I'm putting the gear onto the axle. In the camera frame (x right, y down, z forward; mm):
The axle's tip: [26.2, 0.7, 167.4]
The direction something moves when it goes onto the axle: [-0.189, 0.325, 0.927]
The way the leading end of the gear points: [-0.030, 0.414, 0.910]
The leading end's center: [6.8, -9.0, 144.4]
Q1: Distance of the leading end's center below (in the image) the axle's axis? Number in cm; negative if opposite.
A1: -0.2

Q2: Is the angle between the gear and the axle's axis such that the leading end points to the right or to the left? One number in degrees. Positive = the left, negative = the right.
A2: -9

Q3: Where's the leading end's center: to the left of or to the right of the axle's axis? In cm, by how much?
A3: 2.4 cm left

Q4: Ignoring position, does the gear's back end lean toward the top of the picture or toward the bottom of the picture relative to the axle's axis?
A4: up
